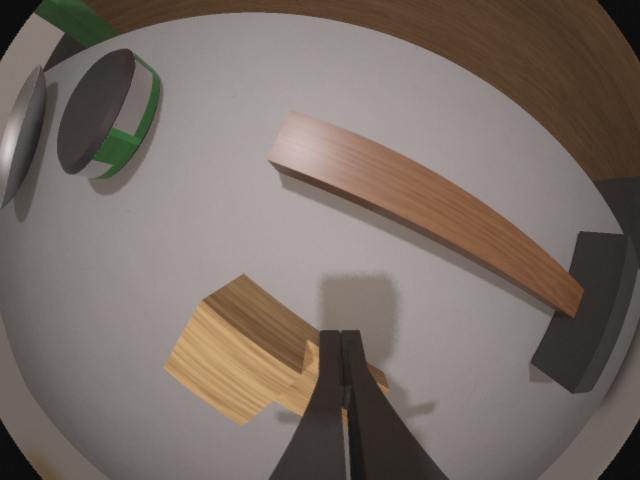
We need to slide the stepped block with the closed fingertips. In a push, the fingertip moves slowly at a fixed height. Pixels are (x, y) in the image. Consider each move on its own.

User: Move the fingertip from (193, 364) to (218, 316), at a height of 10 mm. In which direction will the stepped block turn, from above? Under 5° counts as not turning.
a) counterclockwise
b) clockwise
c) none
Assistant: b

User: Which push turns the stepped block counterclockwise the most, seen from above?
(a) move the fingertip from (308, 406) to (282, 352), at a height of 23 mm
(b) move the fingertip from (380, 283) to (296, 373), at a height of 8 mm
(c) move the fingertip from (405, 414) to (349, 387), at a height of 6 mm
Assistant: (a)

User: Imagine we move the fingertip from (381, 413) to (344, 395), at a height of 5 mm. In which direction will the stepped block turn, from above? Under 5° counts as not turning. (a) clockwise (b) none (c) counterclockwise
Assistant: b

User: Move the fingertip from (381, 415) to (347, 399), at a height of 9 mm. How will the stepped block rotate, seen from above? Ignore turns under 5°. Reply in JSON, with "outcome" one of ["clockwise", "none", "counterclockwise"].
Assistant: {"outcome": "none"}

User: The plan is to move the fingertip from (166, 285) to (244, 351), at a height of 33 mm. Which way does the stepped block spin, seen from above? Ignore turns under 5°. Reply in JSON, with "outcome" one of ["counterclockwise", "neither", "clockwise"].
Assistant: {"outcome": "clockwise"}

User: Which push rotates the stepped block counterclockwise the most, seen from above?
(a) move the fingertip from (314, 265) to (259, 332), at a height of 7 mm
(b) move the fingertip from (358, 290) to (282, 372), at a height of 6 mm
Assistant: (a)

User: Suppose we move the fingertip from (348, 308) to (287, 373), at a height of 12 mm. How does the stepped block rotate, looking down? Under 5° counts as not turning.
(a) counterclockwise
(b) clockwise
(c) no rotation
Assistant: b
